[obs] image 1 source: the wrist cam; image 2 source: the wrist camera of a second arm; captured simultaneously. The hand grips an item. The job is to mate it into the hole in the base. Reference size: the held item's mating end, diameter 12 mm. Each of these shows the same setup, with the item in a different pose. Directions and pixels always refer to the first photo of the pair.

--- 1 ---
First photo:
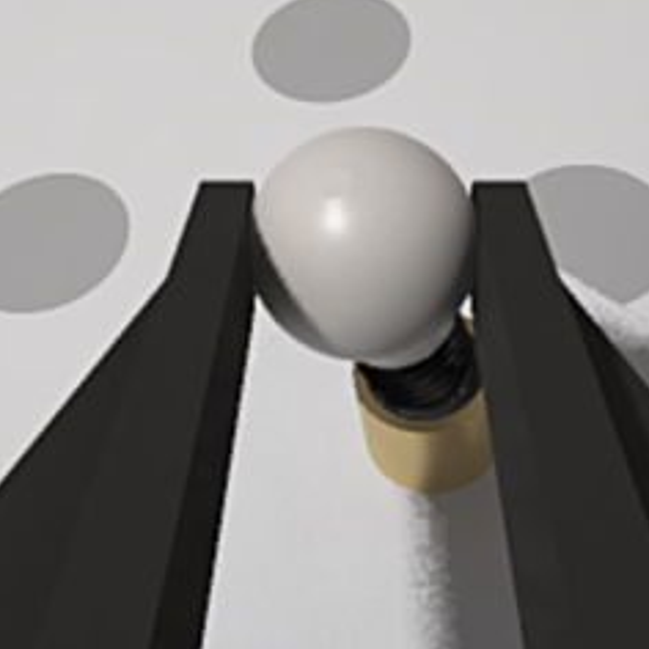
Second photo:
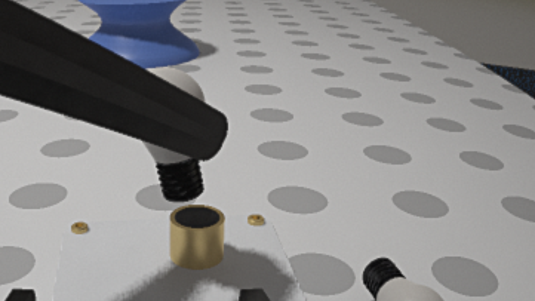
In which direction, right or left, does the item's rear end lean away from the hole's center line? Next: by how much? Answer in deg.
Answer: 8° left

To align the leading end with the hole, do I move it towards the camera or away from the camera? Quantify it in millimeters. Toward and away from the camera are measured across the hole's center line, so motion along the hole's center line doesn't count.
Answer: 5.8 mm away
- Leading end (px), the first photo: (420, 362)
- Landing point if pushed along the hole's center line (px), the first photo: (428, 414)
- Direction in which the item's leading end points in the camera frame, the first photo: [0.23, 0.57, 0.79]

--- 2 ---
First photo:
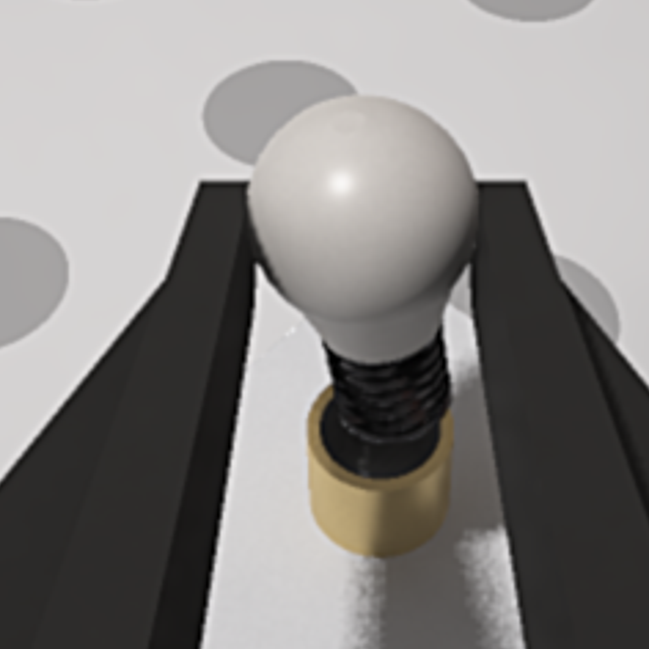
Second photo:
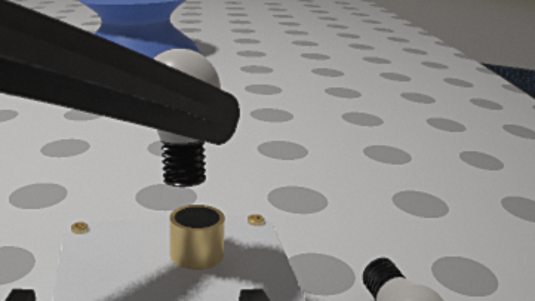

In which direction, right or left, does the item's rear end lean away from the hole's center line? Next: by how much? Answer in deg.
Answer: 7° left

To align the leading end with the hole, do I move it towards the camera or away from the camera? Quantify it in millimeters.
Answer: 6.7 mm away
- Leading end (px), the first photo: (394, 399)
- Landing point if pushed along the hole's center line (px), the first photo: (392, 480)
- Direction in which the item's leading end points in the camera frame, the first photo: [0.12, 0.79, 0.60]

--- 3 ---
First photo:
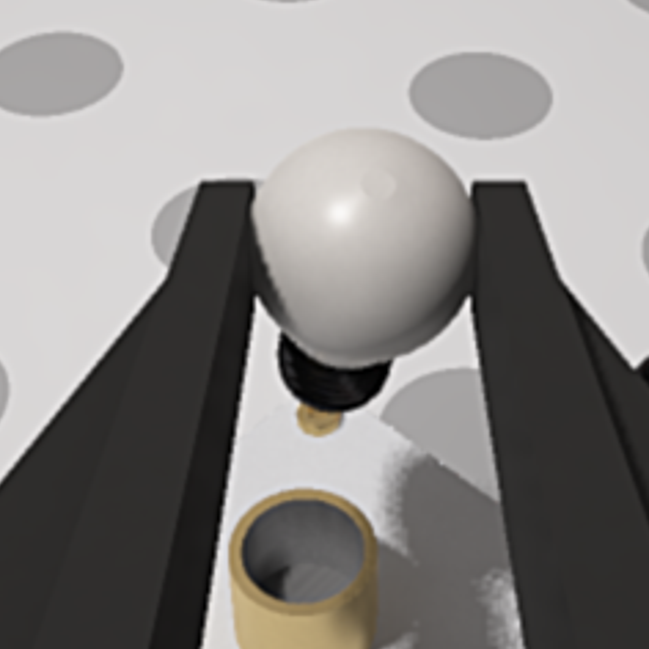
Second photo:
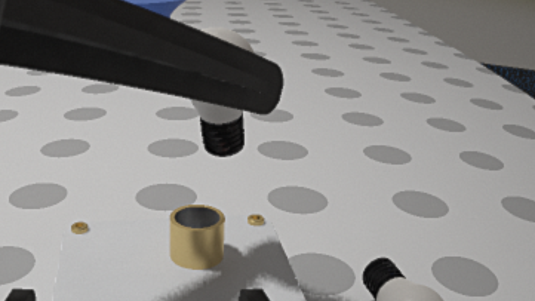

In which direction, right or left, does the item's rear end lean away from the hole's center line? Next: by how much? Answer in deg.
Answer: 6° right

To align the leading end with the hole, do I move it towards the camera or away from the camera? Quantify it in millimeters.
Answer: 7.2 mm towards
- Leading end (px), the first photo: (332, 362)
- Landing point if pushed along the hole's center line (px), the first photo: (335, 493)
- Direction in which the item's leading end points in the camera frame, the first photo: [-0.12, 0.57, 0.81]
